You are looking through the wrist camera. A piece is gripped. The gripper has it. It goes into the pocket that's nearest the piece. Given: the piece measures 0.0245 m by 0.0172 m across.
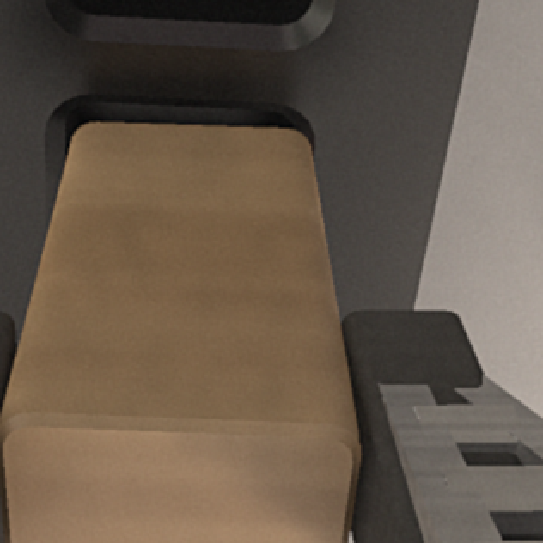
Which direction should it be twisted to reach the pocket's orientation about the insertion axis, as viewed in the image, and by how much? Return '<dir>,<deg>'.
clockwise,2
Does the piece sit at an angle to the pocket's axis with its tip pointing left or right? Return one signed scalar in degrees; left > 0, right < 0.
-2
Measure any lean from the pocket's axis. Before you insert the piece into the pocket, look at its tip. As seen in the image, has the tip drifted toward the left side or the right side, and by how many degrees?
The right side, 2 degrees
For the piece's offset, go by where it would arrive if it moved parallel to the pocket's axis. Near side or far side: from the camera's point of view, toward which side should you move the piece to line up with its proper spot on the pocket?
Far side
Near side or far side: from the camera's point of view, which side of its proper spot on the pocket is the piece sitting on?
Near side
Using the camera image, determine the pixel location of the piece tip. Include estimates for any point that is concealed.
(189, 194)
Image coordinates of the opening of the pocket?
(177, 187)
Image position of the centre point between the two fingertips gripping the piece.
(177, 374)
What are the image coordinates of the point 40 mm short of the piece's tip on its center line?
(176, 489)
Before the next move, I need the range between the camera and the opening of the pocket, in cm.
11.4 cm
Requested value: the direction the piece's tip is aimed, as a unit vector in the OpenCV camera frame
[0.03, -0.48, 0.88]
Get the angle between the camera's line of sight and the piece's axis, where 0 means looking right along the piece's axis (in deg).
32°
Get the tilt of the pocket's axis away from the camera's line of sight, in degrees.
32°
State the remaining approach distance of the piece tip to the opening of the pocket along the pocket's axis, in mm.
6 mm
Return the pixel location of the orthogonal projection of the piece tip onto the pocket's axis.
(177, 216)
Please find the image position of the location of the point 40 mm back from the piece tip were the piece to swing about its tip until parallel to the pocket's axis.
(196, 491)
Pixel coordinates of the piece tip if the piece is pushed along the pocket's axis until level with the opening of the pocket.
(189, 165)
